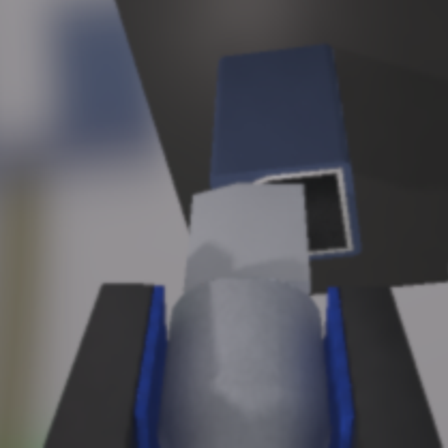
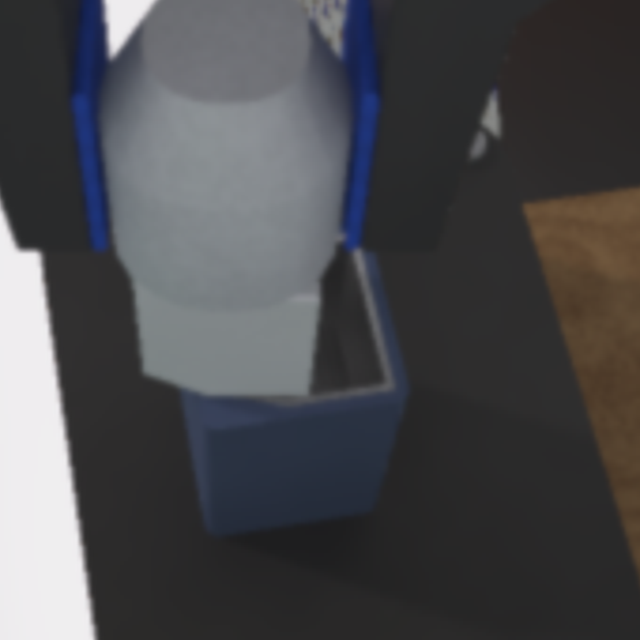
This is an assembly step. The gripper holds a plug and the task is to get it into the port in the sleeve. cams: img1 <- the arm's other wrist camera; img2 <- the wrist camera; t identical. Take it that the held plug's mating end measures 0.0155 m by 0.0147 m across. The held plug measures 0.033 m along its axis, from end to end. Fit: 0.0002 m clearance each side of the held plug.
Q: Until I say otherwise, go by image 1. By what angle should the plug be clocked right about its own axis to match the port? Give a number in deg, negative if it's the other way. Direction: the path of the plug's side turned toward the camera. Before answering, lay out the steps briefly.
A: Across its leading end, its midline runs from (194, 221) to (300, 222)
Matched to the port, that would run from (195, 227) to (299, 216)
So it's rolled about 10° right
Final answer: -10
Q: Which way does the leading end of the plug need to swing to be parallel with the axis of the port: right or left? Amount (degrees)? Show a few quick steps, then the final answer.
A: Leading end at (247, 221)
20 mm back along its center line: (245, 370)
If it were straight, that would be at (245, 373)
The difference has a component of 0.3 px left
At about 8.81 px/mm, that's 0.3 / 8.81 = 0.0 mm
Its back end leans asin(0.0 / 20) = 0° that way
Final answer: 0 degrees
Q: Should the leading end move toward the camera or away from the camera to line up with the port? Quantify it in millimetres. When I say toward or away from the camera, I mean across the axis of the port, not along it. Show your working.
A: Image 1: leading end at (247, 221), port at (288, 217)
Image 2: leading end at (225, 324), port at (287, 322)
Let g be the gap along the axis, d the offset away from image 1's camera, and s the offset to the right in image 1
s ≈ -5.7 mm
In image 1 it looks 0.4 mm out along the axis: 0.79 g + 0.61 d + 0.02 s = 0.4
In image 2 it looks -0.7 mm out along the axis: 0.55 g - 0.83 d + 0.11 s = -0.7
Solving: g = 0.4 mm, d = 0.3 mm
Final answer: Toward, 0.3 mm
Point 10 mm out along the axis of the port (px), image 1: (291, 285)
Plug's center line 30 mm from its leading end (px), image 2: (225, 67)
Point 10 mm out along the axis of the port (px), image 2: (293, 255)
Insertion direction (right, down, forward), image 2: [0.00, 0.34, 0.94]
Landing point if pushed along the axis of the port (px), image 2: (225, 326)
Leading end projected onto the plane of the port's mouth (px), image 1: (247, 219)
